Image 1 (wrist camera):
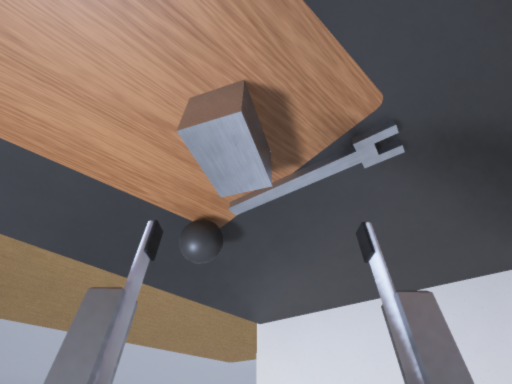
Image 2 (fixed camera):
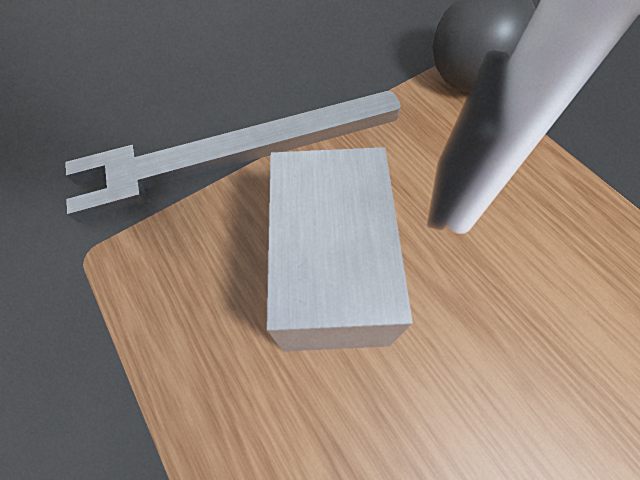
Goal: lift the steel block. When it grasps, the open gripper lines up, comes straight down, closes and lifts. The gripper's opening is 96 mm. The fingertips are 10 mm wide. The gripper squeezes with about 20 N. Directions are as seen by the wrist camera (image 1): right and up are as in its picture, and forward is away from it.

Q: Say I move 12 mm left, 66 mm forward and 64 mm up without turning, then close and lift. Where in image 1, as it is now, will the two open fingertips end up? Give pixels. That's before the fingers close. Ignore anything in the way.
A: [178, 129] and [305, 129]

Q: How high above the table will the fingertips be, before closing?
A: 56 mm

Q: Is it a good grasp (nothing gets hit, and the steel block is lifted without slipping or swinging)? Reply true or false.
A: false

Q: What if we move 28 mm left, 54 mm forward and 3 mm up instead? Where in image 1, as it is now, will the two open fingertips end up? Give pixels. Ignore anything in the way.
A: [150, 210] and [285, 211]

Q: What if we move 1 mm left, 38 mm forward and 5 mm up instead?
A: [181, 209] and [331, 210]

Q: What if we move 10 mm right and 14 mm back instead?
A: [171, 229] and [393, 231]

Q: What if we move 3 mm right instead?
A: [166, 225] and [364, 227]
